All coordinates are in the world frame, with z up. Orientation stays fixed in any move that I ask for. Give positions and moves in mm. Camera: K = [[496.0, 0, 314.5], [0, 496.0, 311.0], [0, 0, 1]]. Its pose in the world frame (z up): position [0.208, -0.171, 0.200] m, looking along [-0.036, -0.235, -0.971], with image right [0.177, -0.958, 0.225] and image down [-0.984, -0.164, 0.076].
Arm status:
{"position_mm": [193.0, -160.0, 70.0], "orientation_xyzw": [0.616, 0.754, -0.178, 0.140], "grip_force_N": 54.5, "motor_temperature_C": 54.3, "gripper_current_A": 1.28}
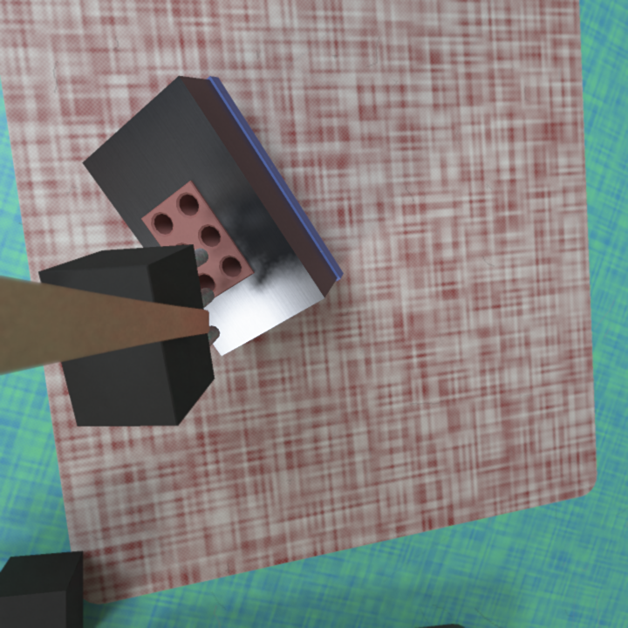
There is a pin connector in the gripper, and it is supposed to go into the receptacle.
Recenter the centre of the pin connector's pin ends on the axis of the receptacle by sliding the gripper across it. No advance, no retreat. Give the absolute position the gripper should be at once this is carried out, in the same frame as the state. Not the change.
[202.3, -152.8, 70.8]
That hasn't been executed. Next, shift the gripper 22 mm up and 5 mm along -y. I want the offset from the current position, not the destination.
[0.0, -5.0, 22.0]
